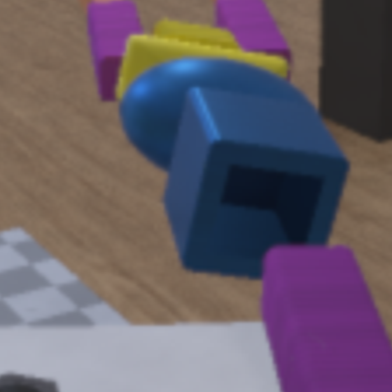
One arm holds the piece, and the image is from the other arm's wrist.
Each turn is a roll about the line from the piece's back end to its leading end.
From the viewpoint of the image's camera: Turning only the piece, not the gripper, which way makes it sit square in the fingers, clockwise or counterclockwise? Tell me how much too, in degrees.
Counterclockwise, 12 degrees

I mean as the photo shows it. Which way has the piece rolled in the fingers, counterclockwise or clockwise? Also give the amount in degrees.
Clockwise, 12 degrees

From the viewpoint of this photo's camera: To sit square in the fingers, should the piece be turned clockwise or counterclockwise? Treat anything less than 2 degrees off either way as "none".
Counterclockwise

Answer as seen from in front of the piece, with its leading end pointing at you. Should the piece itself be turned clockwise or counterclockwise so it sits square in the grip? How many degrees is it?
Counterclockwise, 12 degrees
